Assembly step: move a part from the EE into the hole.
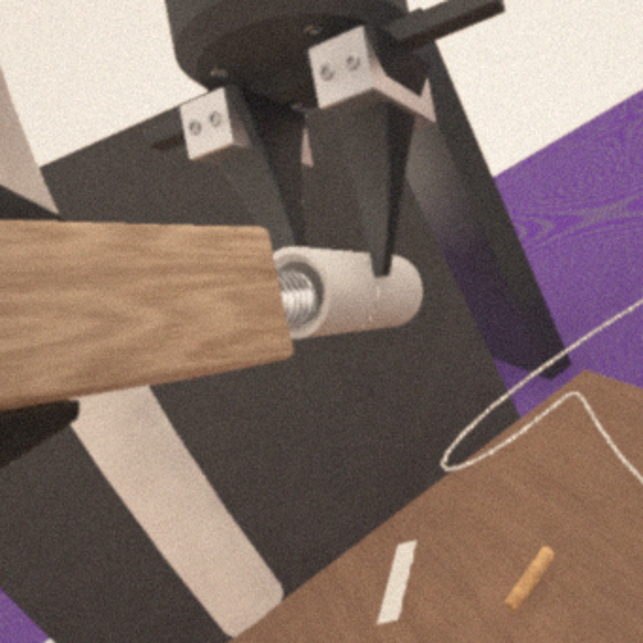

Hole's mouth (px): (292, 293)
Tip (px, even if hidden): (292, 299)
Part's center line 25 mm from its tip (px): (225, 305)
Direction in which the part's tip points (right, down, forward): [0.38, -0.09, 0.92]
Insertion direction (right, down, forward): [0.39, -0.06, 0.92]
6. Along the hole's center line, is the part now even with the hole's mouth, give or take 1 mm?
Yes
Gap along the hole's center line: 0.9 mm
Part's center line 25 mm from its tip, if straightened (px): (224, 301)
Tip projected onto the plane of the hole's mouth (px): (295, 299)
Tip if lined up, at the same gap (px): (290, 293)
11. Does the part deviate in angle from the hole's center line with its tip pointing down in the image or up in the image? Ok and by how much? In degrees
2° up
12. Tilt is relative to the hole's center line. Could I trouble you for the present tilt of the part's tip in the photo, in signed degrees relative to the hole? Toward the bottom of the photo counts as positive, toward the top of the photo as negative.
-2°
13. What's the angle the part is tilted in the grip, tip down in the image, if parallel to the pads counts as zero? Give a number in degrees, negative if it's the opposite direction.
-2
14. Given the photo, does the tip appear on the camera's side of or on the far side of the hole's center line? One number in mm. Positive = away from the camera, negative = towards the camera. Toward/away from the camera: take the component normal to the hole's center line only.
-0.8
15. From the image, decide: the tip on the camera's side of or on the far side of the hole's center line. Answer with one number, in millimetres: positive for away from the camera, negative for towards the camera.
-0.8
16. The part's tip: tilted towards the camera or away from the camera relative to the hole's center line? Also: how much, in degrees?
0°
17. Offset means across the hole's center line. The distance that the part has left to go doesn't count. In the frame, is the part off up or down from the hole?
down
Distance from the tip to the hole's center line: 1.9 mm
